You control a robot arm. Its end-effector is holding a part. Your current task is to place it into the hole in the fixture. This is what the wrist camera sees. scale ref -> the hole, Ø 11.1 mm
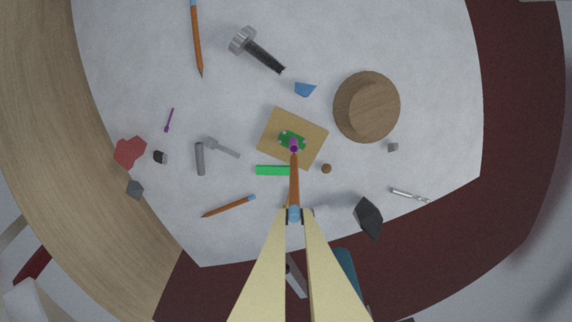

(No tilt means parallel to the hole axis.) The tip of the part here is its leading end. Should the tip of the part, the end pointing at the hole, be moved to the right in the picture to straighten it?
No

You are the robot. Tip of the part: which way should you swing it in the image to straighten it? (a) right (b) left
b

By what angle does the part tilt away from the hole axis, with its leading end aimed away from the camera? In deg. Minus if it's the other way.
0
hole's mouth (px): [293, 148]
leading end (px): [293, 152]
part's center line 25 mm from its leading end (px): [293, 159]

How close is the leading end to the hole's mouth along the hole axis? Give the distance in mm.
Can't tell exactly from this far: roughly 0 to 20 mm. A closer look would settle it.
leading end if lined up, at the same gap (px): [293, 150]
